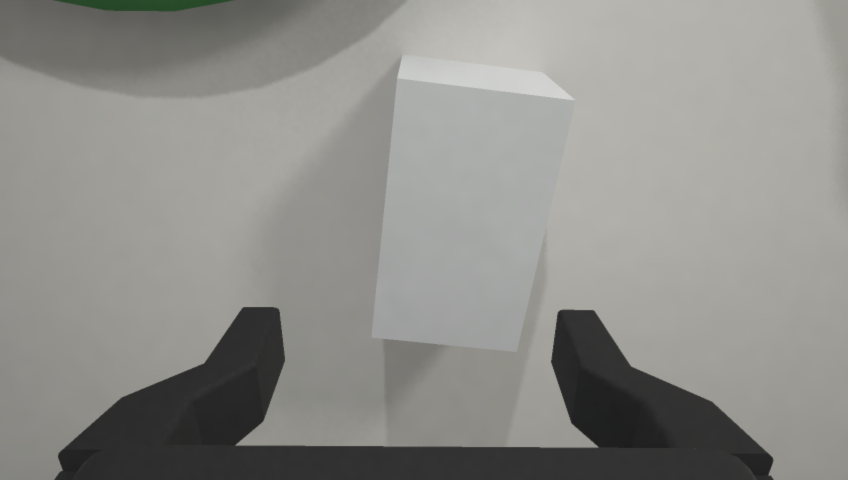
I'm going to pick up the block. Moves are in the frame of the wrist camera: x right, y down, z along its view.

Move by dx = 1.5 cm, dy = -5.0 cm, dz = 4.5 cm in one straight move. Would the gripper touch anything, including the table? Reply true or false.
false

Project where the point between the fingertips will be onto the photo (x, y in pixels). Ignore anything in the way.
(463, 169)

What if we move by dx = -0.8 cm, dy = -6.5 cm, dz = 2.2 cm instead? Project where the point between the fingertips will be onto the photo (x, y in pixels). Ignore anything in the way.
(394, 111)

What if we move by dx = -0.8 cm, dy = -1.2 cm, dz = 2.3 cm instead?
(394, 285)

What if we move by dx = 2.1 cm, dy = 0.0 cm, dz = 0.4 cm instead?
(494, 334)
